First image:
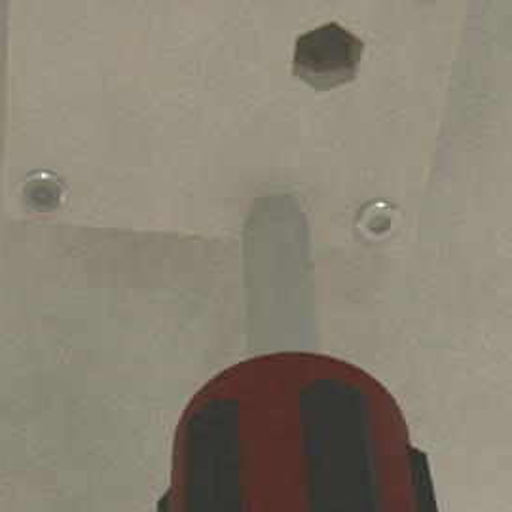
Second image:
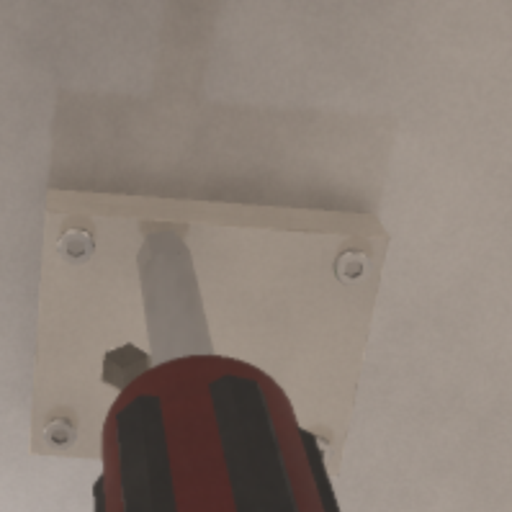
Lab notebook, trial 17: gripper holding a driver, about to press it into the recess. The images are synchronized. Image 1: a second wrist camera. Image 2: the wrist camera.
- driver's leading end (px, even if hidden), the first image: (274, 219)
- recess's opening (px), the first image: (327, 59)
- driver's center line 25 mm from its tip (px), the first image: (280, 307)
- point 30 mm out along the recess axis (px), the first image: (347, 170)
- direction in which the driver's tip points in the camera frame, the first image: [0.07, -0.56, 0.82]
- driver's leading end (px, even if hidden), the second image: (162, 252)
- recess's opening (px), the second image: (127, 368)
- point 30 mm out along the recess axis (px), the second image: (133, 451)
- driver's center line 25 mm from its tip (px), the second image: (176, 322)
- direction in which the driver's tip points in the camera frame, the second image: [-0.01, -0.55, 0.83]
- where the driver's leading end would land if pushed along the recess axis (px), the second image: (161, 247)
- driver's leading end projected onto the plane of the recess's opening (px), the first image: (274, 211)
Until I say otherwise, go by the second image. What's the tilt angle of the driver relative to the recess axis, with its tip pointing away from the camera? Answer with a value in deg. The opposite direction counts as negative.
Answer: -4.7
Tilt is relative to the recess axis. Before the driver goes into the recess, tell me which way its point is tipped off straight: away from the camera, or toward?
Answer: Toward
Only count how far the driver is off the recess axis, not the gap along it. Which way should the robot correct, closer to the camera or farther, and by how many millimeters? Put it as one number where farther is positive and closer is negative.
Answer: +21 mm
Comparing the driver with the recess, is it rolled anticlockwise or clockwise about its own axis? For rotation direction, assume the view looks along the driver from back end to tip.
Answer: clockwise
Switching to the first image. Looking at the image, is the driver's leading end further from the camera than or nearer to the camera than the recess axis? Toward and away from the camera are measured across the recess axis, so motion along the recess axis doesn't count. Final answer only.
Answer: further
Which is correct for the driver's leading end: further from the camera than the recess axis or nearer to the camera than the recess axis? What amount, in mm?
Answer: 21 mm further
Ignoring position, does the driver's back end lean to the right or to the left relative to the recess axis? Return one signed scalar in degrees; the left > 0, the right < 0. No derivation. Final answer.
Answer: 0.5
